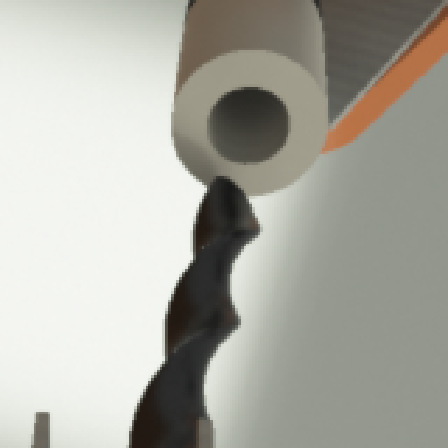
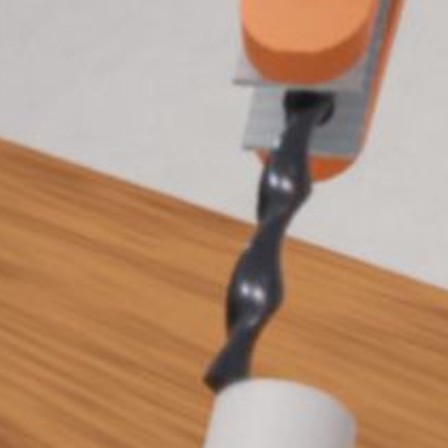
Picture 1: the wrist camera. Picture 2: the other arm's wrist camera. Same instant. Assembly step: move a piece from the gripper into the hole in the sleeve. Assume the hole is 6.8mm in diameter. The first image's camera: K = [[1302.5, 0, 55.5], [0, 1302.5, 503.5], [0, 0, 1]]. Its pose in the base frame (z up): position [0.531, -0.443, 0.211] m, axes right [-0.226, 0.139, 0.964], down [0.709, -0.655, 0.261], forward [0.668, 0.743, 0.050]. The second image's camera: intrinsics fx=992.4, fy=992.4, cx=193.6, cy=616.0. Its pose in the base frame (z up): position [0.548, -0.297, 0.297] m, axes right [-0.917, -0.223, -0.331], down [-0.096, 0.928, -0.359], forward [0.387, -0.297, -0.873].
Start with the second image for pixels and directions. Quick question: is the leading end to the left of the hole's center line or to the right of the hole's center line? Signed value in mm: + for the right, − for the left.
-5.5

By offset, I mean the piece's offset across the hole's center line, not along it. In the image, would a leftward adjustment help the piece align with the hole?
No

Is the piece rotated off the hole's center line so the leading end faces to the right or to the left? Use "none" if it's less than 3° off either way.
none

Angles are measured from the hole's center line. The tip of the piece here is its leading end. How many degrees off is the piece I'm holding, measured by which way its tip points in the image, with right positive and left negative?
-2°

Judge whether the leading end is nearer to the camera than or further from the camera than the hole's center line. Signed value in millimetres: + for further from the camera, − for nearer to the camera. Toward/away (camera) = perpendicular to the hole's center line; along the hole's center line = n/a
1.6

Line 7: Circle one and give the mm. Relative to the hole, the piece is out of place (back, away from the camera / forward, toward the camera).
Back, away from the camera, 1.6 mm

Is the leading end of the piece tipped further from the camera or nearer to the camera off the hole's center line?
Nearer
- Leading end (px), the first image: [234, 203]
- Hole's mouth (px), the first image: [248, 126]
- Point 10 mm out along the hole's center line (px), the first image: [246, 184]
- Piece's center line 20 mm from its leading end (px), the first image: [199, 333]
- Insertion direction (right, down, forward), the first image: [0.13, -0.66, 0.74]
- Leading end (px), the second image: [228, 391]
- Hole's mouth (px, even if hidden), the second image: [285, 419]
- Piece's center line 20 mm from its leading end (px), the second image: [274, 228]
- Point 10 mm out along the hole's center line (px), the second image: [305, 324]
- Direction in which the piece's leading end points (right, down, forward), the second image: [-0.24, 0.89, -0.38]
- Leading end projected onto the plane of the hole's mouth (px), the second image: [223, 414]
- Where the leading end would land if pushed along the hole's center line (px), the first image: [234, 189]

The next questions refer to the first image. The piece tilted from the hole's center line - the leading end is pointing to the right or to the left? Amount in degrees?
Right, 6°

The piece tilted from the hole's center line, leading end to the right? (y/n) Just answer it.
Yes

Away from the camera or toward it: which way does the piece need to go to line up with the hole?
toward
